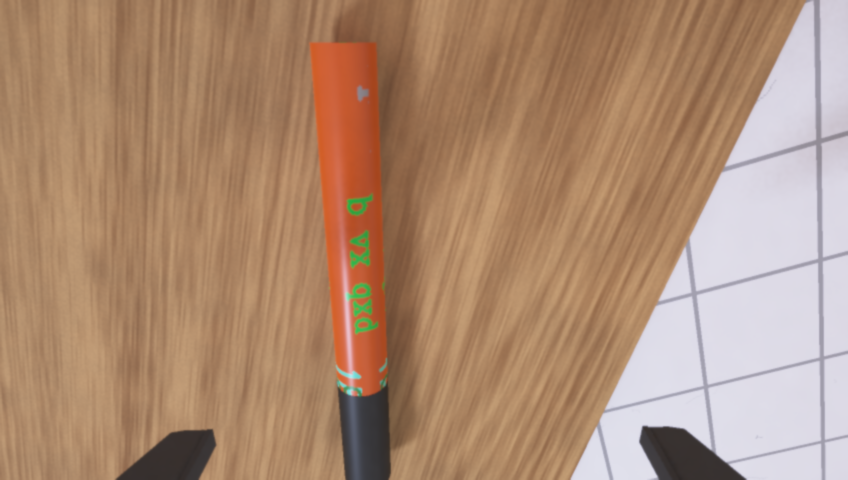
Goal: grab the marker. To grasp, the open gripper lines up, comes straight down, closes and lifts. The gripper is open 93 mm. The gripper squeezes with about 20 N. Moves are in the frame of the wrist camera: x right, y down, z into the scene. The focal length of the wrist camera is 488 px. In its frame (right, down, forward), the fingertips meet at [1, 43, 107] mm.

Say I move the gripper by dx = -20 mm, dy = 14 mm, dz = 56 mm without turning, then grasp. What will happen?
It's held firmly, and lifts cleanly.

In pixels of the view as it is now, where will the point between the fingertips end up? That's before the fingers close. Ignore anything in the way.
[366, 410]

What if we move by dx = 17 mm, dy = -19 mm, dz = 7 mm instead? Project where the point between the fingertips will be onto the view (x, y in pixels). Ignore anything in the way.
[498, 340]

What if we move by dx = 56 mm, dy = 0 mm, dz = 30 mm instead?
[627, 392]
